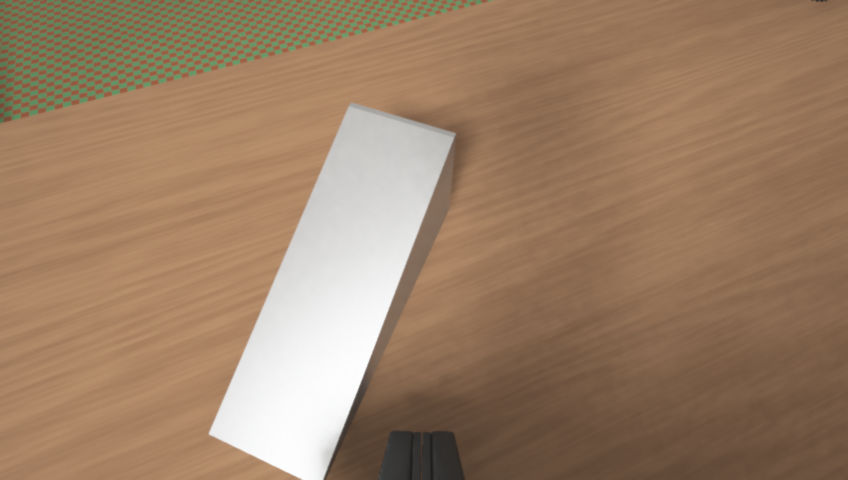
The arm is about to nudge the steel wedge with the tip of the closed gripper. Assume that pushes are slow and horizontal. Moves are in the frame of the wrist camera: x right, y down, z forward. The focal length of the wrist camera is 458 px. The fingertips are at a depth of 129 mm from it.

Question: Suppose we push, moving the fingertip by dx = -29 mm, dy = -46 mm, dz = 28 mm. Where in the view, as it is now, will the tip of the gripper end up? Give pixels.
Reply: (336, 286)

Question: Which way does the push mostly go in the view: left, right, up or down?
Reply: up

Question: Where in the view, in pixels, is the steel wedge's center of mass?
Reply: (361, 251)

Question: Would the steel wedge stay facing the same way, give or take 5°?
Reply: No.

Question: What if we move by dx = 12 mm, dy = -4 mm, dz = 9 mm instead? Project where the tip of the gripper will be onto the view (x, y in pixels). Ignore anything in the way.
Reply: (462, 431)
